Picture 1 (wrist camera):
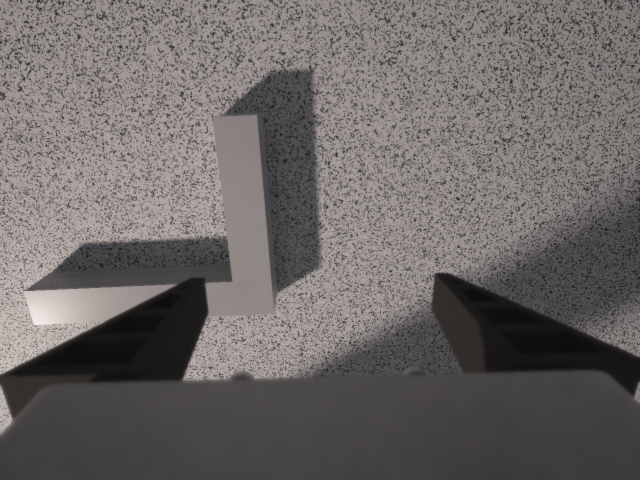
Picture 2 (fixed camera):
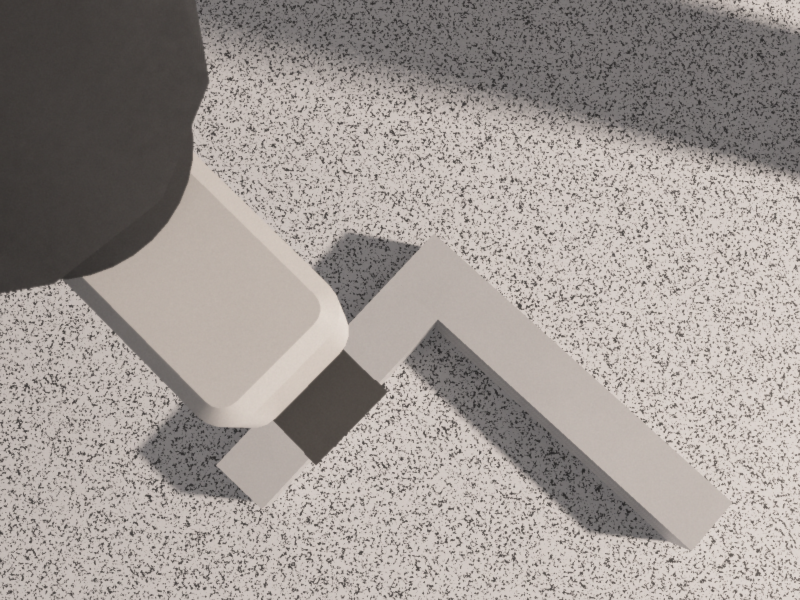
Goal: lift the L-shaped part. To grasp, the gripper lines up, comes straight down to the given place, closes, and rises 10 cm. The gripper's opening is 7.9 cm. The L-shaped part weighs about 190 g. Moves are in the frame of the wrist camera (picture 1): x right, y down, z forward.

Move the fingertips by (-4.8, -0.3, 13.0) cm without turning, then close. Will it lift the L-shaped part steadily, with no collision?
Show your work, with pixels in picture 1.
Open fingertips: (189, 264) and (307, 262)
Their height above the table: 2.6 cm
Way in: clear.
The fingers overlap it by 0.5 cm from their tips.
Width at the pads: 2.5 cm
Once gripped, the pads press on it head-on.
Weight: about 190 g
Center of mass: (192, 257), 4.2 cm horizontally from the middle of where it's gripped
The pads can hold that.
Answer: Yes

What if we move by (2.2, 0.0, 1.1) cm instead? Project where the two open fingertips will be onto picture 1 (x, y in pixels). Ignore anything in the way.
(272, 291) and (482, 287)

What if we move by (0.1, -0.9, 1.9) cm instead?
(223, 265) and (422, 261)
